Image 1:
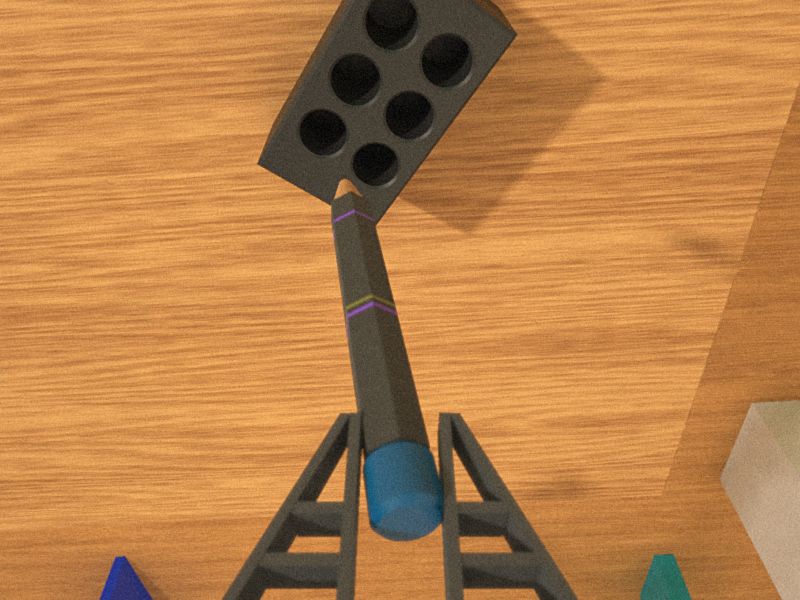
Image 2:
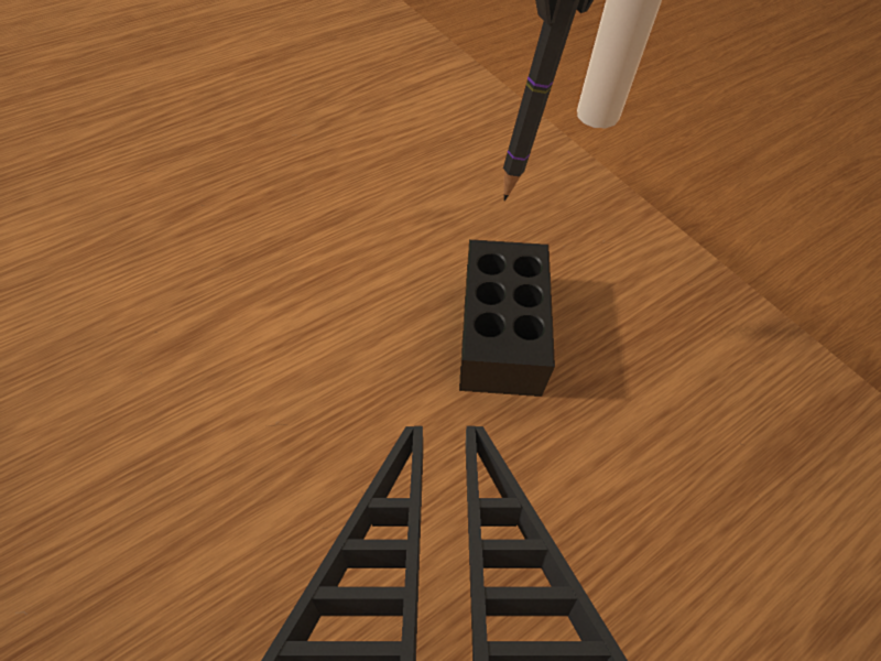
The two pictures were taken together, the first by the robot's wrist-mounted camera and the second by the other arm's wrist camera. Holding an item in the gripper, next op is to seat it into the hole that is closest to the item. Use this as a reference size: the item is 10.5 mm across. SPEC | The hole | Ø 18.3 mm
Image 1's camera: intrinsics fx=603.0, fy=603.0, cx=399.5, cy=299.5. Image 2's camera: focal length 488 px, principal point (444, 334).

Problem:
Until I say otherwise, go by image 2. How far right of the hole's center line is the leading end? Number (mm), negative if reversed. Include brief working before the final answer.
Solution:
Leading end at (504, 200), hole at (490, 292)
Gap along the axis ≈ 77.9 mm
Pushed straight in, it lands at (490, 292)
Its miss has a component of 0.0 px left
Scale that way ≈ 1.57 px/mm
Offset = 0.0 / 1.57 = 0.0 mm
=> 0.0
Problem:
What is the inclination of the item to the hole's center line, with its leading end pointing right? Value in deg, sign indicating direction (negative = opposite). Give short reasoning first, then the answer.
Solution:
Leading end at (504, 200)
50 mm back along its center line: (532, 106)
If it were straight, that would be at (518, 109)
The difference has a component of 13.6 px right
At about 2.4 px/mm, that's 13.6 / 2.4 = 5.7 mm
Its rear end leans asin(5.7 / 50) = 7° that way, so its leading end points left
=> -7
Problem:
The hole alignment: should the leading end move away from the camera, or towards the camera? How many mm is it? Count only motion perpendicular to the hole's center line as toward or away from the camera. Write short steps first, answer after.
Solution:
Image 2: leading end at (504, 200), hole at (490, 292)
Image 1: leading end at (343, 176), hole at (355, 81)
Let g be the gap along the axis, d the offset away from image 2's camera, and s the offset to the right in image 2
s ≈ 0.0 mm
In image 2 it looks 46.6 mm out along the axis: 0.6 g + 0.8 d = 46.6
In image 1 it looks 23.7 mm out along the axis: 0.31 g - 0.83 d + 0.47 s = 23.7
Solving: g = 77.3 mm, d = 0.3 mm
=> Towards, 0.3 mm
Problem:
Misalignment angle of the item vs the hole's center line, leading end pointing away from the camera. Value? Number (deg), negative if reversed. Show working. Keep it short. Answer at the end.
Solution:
If it were straight, the item would be seen about 47° from end-on
It's seen about 52° from end-on
Its rear end leans 52 - 47 = 5° away from the camera, so its leading end points towards the camera
=> -5
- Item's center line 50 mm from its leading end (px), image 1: (365, 289)
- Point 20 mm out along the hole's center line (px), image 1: (353, 100)
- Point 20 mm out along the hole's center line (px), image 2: (493, 272)
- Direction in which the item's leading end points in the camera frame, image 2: [-0.14, 0.57, 0.81]
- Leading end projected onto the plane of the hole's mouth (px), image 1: (355, 81)
